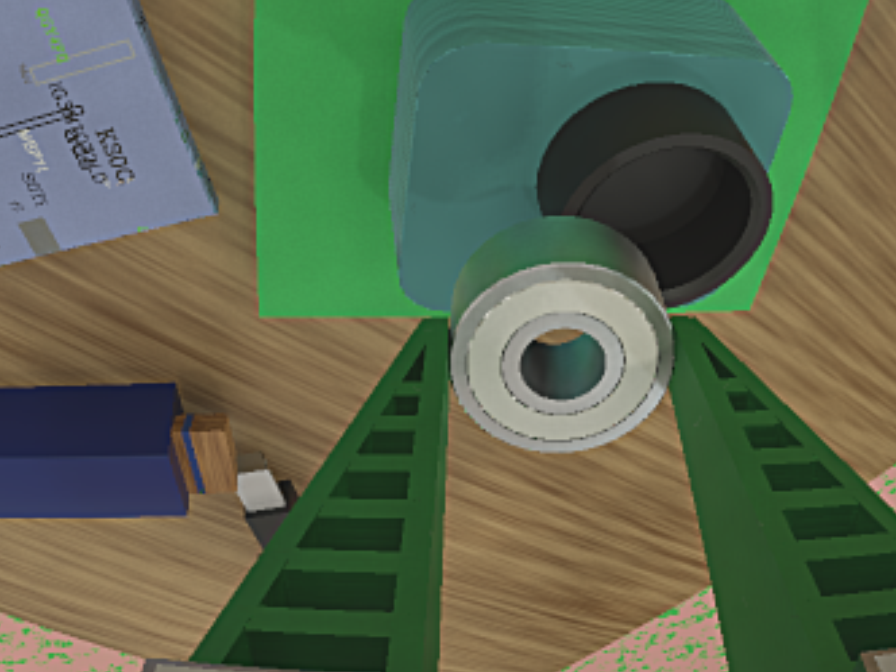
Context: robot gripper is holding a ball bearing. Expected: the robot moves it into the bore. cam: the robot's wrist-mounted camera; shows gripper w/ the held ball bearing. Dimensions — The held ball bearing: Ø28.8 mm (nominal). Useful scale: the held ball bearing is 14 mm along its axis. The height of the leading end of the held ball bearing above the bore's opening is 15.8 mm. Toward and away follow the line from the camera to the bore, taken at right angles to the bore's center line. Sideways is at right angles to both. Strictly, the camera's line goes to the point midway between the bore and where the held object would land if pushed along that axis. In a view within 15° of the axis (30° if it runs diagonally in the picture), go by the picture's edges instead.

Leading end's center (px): (555, 310)
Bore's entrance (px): (667, 229)
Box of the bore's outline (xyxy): [576, 153, 753, 297]
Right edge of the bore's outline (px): (752, 196)
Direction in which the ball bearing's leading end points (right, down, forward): [0.00, -0.42, 0.91]
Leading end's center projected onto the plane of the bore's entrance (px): (534, 237)
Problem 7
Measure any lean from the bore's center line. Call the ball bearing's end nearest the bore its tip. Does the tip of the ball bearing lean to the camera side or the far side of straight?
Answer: It leans to the far side, by 17°.
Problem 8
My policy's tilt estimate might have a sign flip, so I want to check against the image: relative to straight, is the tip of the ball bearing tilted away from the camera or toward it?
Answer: The tip is tilted away from the camera.
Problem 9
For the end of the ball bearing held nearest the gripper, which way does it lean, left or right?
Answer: left
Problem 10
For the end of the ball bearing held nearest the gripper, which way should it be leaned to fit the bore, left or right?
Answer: right
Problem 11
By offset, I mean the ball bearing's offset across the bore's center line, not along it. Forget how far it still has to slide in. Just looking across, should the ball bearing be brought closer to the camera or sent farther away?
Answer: farther away
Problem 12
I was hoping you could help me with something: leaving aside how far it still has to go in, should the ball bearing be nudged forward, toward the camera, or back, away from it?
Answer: back
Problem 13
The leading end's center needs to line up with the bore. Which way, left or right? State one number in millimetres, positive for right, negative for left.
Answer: +19
